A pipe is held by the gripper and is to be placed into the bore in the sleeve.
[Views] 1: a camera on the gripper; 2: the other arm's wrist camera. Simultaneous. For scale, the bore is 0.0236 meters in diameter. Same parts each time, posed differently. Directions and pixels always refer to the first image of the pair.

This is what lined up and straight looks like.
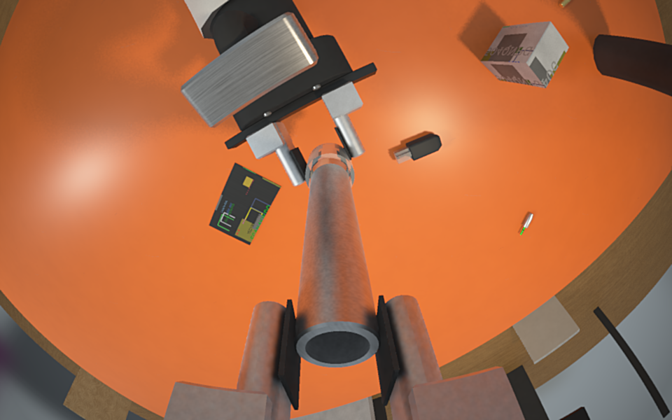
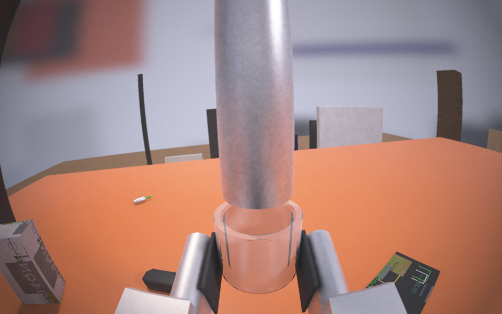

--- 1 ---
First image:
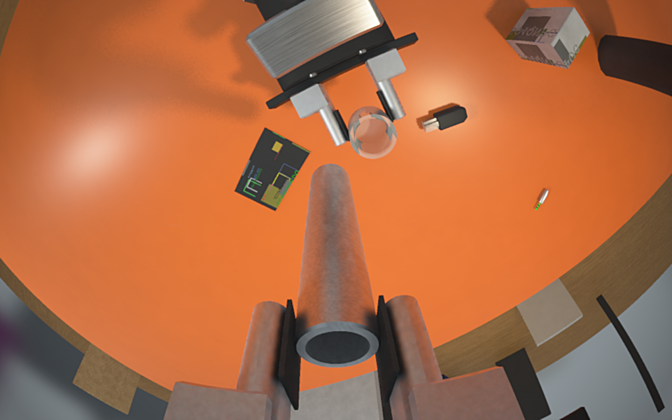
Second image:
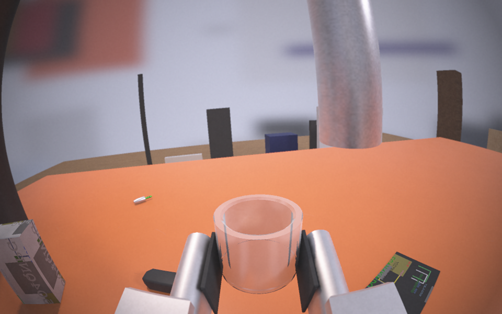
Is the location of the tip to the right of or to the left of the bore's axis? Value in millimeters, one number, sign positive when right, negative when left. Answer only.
-29.8

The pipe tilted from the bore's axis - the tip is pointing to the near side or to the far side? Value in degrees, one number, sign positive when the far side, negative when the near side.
5

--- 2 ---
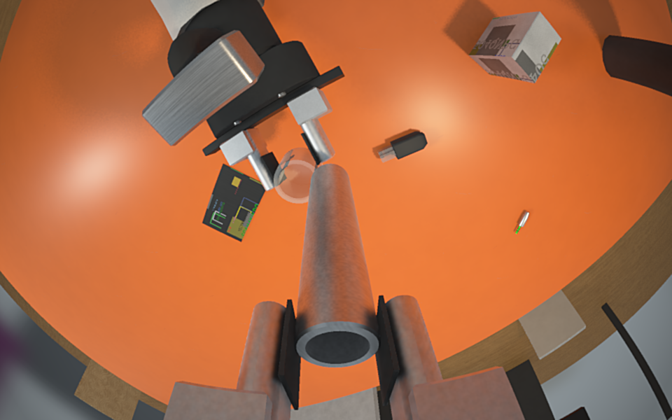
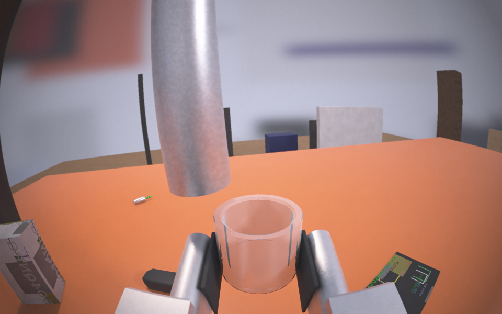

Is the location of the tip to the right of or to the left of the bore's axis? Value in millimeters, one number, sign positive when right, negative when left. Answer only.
19.4

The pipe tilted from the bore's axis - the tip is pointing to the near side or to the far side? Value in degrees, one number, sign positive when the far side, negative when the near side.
2
